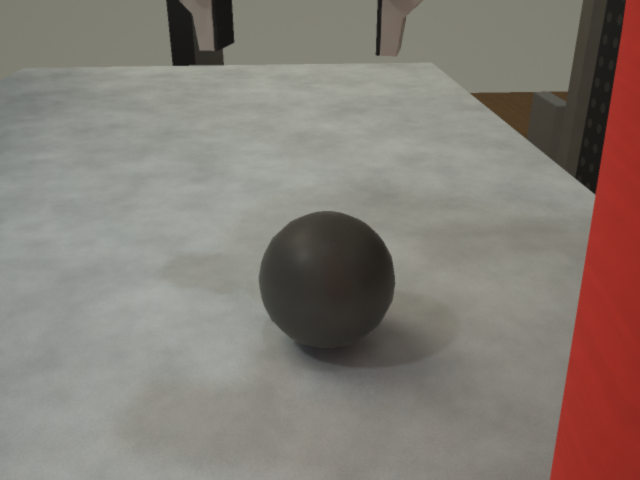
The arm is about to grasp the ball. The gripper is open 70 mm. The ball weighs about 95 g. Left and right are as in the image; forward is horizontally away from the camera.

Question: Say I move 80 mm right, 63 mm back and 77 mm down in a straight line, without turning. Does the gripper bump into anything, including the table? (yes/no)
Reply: no
